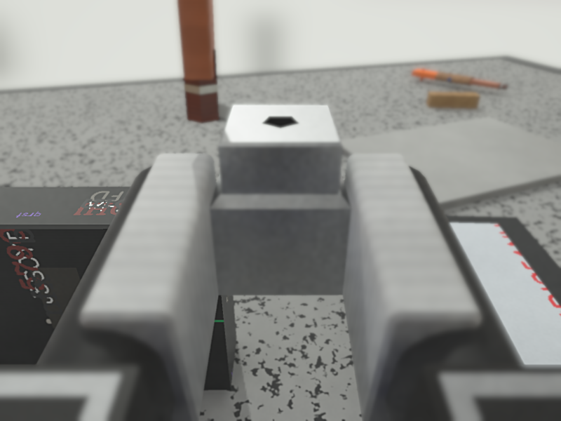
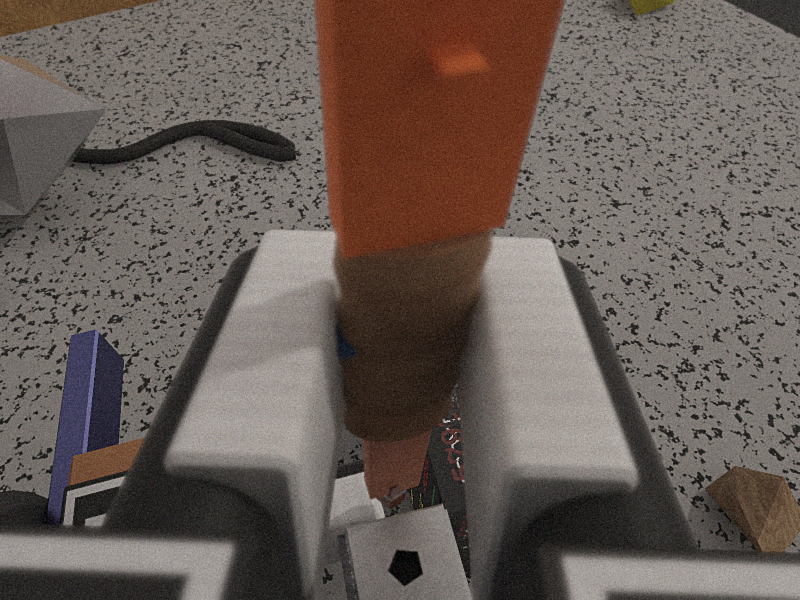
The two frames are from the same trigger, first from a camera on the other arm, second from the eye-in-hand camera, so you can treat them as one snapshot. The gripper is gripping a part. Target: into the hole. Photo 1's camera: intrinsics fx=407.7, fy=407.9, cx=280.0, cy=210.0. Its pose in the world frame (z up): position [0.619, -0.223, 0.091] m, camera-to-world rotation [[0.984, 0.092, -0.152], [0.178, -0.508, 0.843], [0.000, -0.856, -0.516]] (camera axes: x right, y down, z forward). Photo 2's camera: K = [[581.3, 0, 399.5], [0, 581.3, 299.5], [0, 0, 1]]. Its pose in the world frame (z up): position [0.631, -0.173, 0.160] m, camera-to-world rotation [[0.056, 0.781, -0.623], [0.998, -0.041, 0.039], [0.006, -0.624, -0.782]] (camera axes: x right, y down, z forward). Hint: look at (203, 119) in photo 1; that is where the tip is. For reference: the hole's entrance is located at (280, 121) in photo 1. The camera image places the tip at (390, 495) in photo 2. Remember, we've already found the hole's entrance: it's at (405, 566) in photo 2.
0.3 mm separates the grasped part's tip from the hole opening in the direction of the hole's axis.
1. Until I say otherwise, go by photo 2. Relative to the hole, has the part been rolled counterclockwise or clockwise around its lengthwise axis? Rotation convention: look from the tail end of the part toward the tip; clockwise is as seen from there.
counterclockwise

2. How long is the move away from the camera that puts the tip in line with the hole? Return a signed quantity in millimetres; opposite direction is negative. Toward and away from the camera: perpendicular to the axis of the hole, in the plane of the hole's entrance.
-10

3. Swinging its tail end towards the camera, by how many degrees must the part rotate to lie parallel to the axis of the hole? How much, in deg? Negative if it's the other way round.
-1

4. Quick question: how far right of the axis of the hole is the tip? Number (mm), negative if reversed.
-2

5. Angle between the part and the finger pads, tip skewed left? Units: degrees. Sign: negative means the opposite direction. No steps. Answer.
2

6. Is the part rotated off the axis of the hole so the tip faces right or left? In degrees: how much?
left, 3 degrees

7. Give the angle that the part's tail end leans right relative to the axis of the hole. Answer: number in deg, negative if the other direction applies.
3
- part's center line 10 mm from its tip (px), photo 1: (198, 38)
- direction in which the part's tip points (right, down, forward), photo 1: [-0.03, 0.87, 0.49]
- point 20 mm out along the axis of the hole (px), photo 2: (406, 520)
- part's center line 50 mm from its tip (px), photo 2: (410, 289)
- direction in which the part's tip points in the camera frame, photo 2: [-0.05, 0.61, 0.79]
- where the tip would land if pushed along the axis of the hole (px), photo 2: (390, 495)
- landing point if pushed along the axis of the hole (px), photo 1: (203, 121)

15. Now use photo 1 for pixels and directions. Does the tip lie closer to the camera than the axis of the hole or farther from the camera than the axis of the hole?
farther

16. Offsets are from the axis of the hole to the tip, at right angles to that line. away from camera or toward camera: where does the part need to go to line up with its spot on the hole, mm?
toward camera, 1 mm

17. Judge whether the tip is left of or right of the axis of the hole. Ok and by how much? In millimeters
left, 10 mm

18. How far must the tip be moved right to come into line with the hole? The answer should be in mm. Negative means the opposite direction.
10
